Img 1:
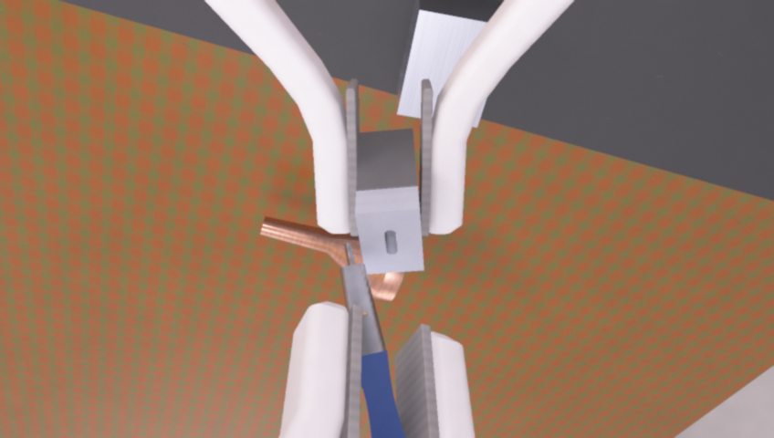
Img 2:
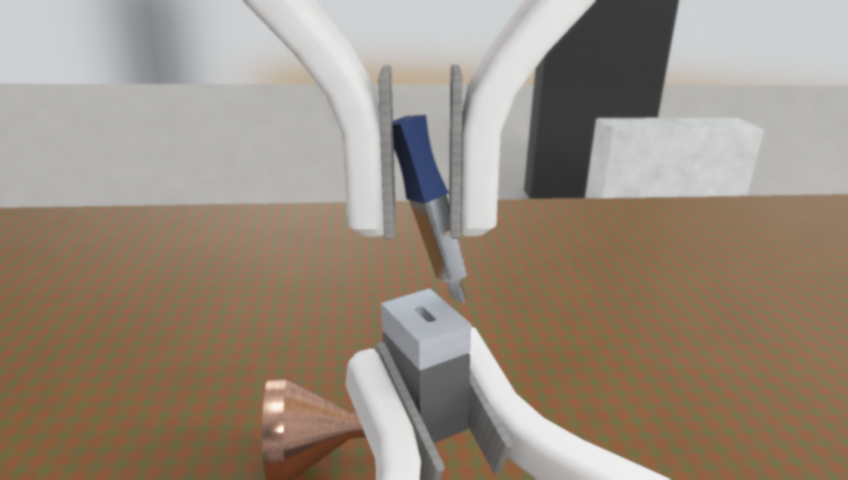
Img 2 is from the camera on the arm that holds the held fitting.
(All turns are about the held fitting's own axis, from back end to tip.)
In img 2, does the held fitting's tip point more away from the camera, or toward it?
Away

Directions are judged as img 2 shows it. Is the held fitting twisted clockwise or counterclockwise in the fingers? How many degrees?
Counterclockwise, 28°

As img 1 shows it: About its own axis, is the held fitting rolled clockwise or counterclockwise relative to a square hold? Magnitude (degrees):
Counterclockwise, 28°
